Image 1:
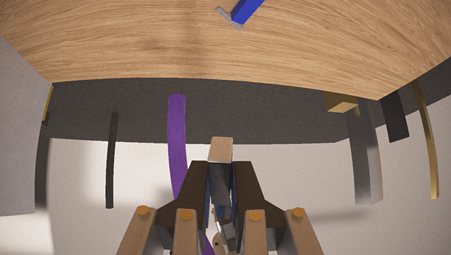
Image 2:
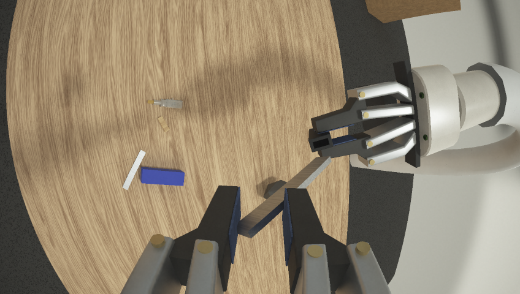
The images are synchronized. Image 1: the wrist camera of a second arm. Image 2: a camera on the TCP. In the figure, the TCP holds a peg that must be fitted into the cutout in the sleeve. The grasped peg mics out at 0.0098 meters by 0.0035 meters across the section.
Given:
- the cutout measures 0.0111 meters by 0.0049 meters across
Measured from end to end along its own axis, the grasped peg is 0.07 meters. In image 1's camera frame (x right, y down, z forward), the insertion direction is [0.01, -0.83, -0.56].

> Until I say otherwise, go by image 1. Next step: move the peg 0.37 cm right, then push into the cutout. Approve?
No. That move goes the wrong way. Tilt the peg's back end 29.8 degrees toward the camera, pivoting on its tip. Shift the peg 0.37 cm left. Then guide it straight in.
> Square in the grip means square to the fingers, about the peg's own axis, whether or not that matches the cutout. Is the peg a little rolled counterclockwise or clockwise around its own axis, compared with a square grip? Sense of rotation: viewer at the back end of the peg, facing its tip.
counterclockwise
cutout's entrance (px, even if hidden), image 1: (221, 193)
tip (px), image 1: (227, 211)
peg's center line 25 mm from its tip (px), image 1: (227, 211)
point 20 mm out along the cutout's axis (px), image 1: (221, 210)
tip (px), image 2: (323, 159)
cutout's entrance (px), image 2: (321, 143)
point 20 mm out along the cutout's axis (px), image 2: (322, 153)
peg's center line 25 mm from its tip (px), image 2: (302, 179)
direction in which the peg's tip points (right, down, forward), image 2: [0.66, -0.37, 0.66]
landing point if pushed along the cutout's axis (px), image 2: (322, 148)
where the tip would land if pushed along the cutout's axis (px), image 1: (228, 193)
